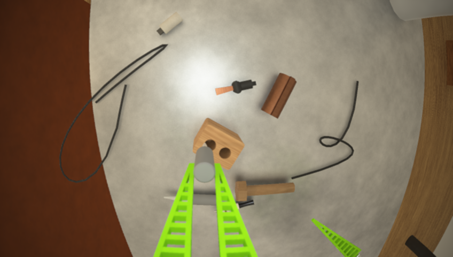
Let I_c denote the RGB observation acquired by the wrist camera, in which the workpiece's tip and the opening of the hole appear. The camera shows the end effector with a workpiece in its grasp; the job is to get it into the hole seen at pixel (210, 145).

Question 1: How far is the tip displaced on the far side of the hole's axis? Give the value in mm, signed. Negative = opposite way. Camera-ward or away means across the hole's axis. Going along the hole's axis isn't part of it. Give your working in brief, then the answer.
Tip at [204, 143], hole at [210, 145]
Gap along the axis ≈ 7.0 mm
Pushed straight in, it lands at [204, 141]
Its miss has a component of 4.1 px to the near side
Scale that way ≈ 0.88 px/mm
Offset = 4.1 / 0.88 = 4.7 mm
Answer: -4.7
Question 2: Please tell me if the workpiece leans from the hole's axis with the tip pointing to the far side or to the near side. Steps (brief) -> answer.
If it were straight, the workpiece would be seen about 18° from end-on
It's seen about 15° from end-on
Its back end leans 18 - 15 = 3° to the near side, so its tip points to the far side
Answer: Far side
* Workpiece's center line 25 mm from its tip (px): [204, 150]
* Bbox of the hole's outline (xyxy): [204, 139, 216, 151]
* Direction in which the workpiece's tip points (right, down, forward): [-0.10, -0.18, 0.98]
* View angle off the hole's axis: 18°
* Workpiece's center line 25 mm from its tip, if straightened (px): [205, 151]
